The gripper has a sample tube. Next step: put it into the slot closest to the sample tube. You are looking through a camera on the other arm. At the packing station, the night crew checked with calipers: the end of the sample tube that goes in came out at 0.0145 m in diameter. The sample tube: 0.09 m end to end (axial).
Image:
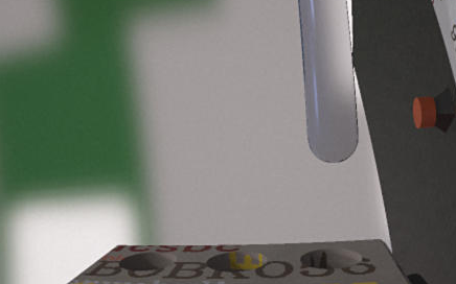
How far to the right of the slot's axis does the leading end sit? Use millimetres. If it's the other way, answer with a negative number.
1.6

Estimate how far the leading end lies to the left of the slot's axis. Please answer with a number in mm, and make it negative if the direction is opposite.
-1.6

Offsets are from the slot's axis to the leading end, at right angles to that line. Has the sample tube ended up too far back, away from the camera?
Yes

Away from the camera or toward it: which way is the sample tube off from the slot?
away

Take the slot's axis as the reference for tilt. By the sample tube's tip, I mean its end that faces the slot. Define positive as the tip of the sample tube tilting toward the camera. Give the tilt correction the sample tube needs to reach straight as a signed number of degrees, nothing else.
-8
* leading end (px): (334, 162)
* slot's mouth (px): (331, 258)
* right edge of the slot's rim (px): (361, 257)
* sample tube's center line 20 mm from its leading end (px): (330, 92)
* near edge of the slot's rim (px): (330, 269)
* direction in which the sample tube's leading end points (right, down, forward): [0.04, 1.00, -0.03]
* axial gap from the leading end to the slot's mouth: 26.7 mm
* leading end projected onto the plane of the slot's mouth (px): (336, 253)
